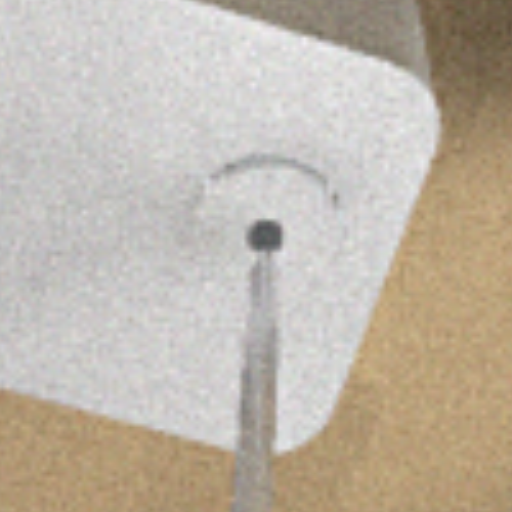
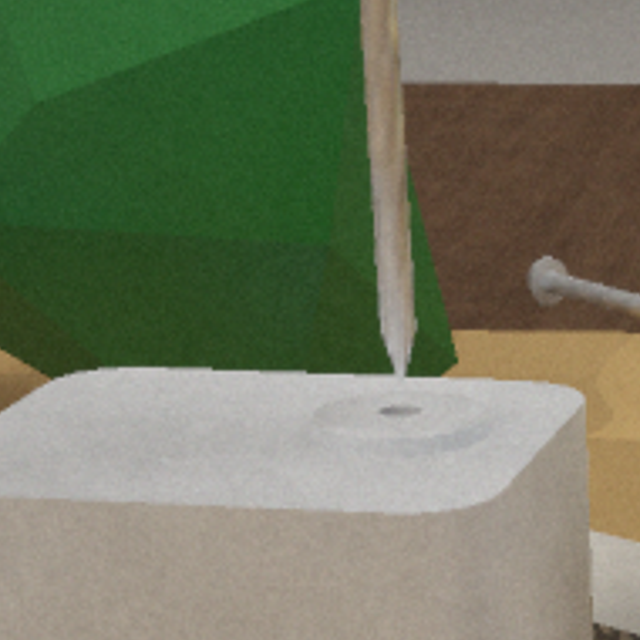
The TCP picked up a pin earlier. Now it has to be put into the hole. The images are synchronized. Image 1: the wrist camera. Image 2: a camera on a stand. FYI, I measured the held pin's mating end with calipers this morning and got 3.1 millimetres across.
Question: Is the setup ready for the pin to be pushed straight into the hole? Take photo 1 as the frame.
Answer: Yes. It's lined up and straight, so slide it straight in.
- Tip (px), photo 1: (266, 250)
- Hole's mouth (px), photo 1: (264, 236)
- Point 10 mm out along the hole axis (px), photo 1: (261, 287)
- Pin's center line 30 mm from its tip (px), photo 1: (256, 431)
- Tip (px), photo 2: (401, 382)
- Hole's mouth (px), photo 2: (400, 411)
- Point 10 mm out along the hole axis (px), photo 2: (393, 296)
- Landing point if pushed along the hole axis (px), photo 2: (403, 411)
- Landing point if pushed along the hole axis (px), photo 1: (267, 237)
